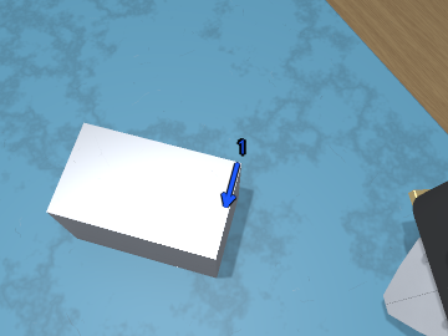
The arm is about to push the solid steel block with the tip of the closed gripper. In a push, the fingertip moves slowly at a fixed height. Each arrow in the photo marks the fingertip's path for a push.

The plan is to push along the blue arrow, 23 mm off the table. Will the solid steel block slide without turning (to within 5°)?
No.
